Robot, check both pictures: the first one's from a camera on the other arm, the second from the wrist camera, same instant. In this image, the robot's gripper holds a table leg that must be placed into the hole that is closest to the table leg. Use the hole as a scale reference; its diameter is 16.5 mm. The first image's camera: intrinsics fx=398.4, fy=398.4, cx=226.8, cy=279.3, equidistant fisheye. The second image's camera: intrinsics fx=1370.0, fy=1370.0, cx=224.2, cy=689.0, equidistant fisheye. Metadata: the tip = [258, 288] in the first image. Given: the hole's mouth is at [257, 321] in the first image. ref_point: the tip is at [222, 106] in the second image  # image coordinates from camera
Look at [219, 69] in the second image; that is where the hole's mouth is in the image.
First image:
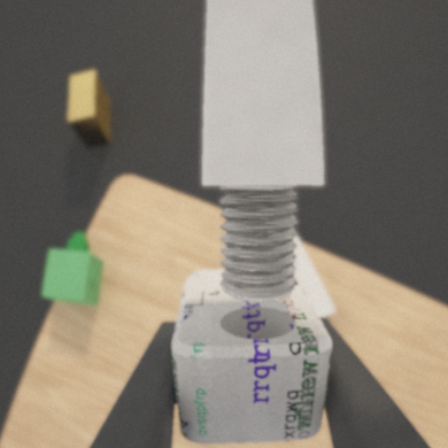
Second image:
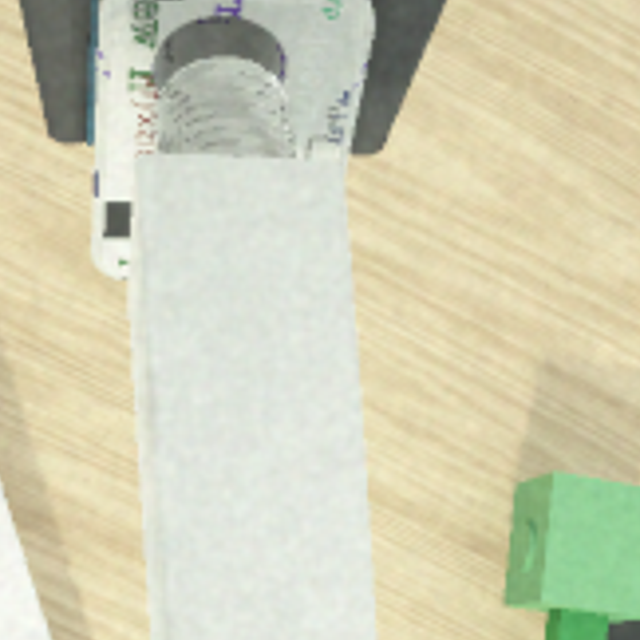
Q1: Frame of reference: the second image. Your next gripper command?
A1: It's lined up and straight, so push it straight in.
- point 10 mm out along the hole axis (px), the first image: [258, 278]
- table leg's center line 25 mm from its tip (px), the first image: [258, 168]
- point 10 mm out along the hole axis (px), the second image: [223, 117]
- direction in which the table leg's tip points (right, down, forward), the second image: [-0.04, -0.88, 0.48]
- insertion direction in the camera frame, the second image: [-0.04, -0.88, 0.48]
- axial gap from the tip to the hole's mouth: 7.8 mm
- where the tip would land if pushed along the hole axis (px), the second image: [219, 69]
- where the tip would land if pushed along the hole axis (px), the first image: [257, 321]
